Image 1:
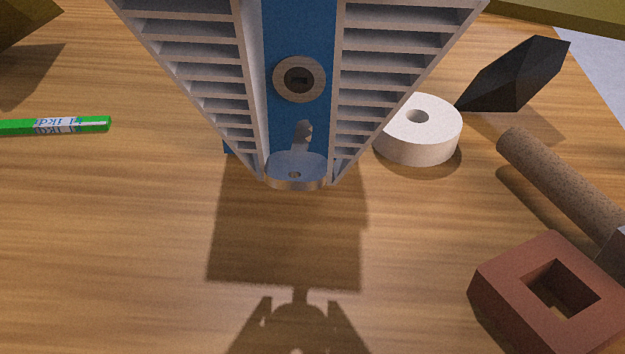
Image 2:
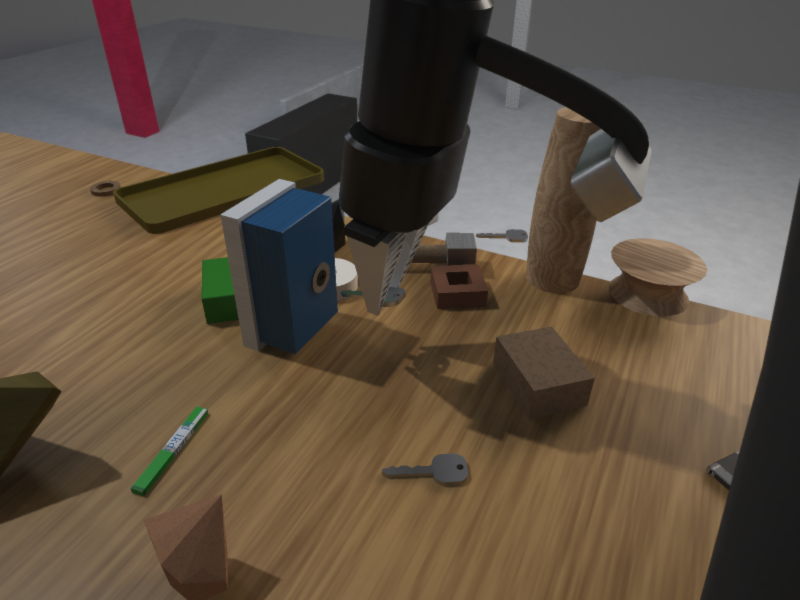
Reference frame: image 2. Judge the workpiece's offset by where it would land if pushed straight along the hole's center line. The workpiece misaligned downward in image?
Yes
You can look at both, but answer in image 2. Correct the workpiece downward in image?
No
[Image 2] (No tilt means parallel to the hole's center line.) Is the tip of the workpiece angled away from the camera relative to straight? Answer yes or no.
yes
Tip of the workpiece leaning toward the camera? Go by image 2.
No
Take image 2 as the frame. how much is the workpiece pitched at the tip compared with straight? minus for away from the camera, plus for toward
-8.4°
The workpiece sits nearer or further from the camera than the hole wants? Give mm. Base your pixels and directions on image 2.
Further, 9.5 mm.
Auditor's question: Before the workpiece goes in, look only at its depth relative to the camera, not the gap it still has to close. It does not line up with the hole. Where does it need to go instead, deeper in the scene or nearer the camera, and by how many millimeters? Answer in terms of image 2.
Nearer the camera, 9.5 mm
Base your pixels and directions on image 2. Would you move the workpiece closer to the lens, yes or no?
Yes
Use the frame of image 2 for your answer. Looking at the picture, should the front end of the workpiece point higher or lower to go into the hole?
higher
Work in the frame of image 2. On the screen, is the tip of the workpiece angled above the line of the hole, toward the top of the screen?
No
